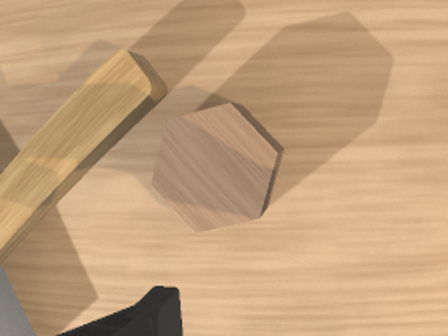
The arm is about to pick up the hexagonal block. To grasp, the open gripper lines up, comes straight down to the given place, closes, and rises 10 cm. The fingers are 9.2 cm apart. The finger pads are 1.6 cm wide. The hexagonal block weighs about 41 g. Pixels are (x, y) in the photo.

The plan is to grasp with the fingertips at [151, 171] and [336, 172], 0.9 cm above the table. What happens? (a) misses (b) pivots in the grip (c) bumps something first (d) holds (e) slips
d
